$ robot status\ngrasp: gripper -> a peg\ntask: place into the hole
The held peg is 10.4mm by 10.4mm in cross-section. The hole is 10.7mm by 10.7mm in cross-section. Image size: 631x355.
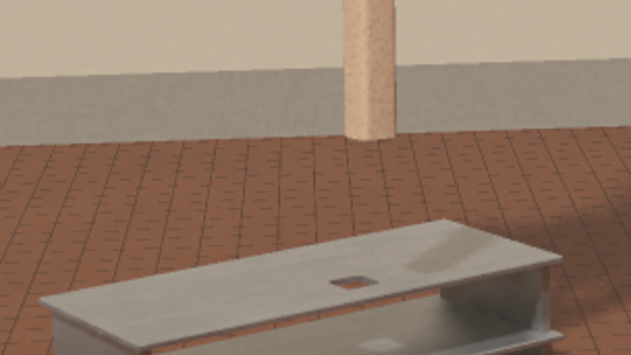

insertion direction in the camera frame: [0.03, 0.98, 0.18]
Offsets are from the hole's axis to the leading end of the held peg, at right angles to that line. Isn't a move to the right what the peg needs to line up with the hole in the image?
No
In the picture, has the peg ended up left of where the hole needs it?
No
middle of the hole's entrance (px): (354, 282)
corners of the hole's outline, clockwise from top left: (325, 281), (359, 274), (382, 283), (348, 290)
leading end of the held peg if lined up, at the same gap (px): (349, 124)
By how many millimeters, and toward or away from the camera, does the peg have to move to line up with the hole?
17.8 mm away from the camera.
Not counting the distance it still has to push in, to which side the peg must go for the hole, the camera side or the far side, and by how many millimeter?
To the far side, 17.8 mm.
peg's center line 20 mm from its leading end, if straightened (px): (368, 59)
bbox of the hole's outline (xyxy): [325, 274, 382, 290]
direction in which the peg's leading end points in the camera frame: [0.02, 0.99, 0.11]
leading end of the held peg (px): (370, 138)
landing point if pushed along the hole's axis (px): (375, 300)
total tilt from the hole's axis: 4.2°
